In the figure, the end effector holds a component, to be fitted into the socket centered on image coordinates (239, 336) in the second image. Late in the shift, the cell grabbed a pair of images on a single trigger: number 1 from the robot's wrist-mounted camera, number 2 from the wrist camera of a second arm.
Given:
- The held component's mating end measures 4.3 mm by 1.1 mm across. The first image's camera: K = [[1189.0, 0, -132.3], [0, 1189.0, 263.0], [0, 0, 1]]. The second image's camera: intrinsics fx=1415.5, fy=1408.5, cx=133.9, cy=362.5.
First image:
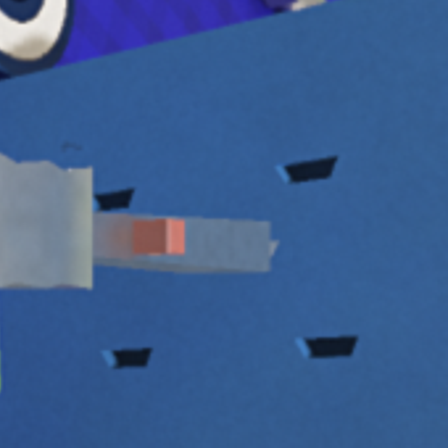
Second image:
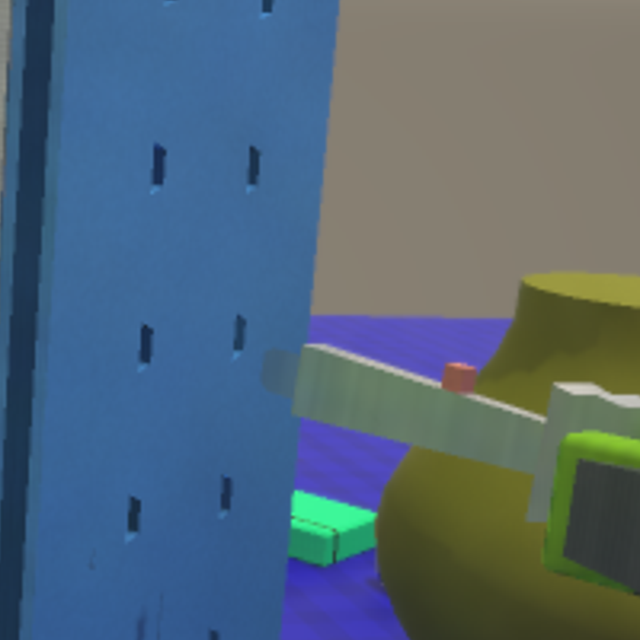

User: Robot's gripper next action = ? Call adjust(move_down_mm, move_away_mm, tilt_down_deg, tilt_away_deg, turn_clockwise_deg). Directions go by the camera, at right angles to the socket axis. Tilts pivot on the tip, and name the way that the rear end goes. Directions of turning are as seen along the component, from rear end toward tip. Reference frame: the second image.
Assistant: adjust(-2.4, 7.8, -2, 3, -5)
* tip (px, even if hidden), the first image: (257, 250)
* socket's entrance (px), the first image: (327, 347)
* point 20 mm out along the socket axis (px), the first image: (222, 374)
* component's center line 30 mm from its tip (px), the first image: (26, 233)
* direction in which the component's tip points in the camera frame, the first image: [0.67, 0.02, 0.75]
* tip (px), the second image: (264, 366)
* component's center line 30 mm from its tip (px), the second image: (532, 444)
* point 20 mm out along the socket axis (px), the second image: (397, 371)
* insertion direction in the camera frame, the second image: [-0.71, -0.18, 0.68]
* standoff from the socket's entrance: 10.3 mm
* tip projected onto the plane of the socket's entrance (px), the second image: (187, 348)
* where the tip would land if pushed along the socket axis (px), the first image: (308, 246)
